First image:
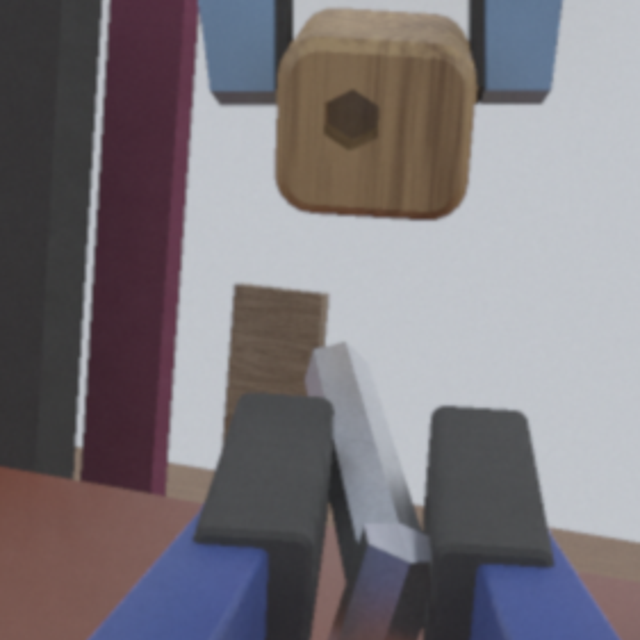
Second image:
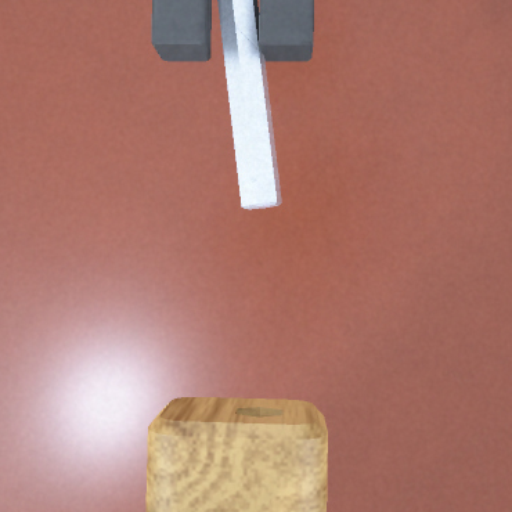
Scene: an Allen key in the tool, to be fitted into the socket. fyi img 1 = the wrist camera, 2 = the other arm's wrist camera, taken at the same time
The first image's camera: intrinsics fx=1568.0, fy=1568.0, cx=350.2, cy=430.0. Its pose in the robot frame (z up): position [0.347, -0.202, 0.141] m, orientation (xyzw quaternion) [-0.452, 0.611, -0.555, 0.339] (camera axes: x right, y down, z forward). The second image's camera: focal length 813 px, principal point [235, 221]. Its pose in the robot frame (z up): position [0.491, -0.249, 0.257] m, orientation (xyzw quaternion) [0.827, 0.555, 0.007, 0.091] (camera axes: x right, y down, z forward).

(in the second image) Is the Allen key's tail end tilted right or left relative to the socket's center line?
Left

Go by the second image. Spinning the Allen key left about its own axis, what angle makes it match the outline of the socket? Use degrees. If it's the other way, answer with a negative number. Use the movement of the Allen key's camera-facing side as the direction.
-13

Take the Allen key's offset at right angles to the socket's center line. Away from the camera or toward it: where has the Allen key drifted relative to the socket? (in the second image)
Away from it

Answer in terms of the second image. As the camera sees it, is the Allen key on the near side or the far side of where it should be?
the far side

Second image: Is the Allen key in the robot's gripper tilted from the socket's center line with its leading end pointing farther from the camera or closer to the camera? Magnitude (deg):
Closer, 1°

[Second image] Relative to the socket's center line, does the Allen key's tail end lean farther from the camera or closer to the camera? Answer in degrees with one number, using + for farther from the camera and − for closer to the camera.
1

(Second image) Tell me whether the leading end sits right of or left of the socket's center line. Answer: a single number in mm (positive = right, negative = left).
-0.2

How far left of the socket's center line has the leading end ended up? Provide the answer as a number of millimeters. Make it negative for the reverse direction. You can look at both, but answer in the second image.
0.2
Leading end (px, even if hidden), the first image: [336, 370]
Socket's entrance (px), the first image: [351, 120]
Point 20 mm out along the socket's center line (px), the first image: [343, 150]
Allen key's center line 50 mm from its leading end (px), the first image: [389, 574]
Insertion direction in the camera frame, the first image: [0.04, -0.35, 0.94]
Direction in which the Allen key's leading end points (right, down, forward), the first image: [-0.09, -0.36, 0.93]
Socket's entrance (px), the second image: [259, 411]
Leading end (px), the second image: [262, 207]
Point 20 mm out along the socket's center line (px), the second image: [262, 270]
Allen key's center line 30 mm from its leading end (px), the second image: [241, 34]
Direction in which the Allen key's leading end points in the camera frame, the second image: [0.12, 0.99, -0.06]
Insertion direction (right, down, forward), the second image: [-0.02, 1.00, -0.04]
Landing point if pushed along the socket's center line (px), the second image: [258, 386]
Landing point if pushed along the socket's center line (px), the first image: [348, 295]

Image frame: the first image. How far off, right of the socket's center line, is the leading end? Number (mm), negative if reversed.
-0.4
